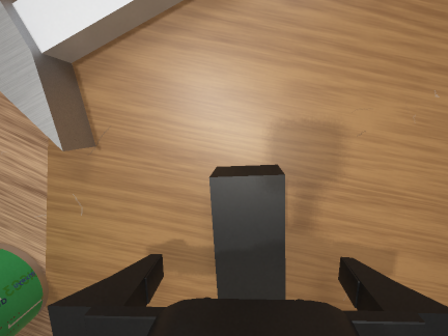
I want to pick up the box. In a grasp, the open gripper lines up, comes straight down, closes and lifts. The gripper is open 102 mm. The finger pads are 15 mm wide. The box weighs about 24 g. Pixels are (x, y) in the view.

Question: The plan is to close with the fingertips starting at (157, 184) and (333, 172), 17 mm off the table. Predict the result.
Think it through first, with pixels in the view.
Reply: Way in: clear.
The fingers overlap it by 14 mm from their tips.
Width at the pads: 38 mm
Once gripped, the pads press on it head-on.
Weight: about 24 g
Center of mass: (249, 234), 37 mm horizontally from the middle of where it's gripped
The pads can hold that.
Answer: It's held firmly, and lifts cleanly.
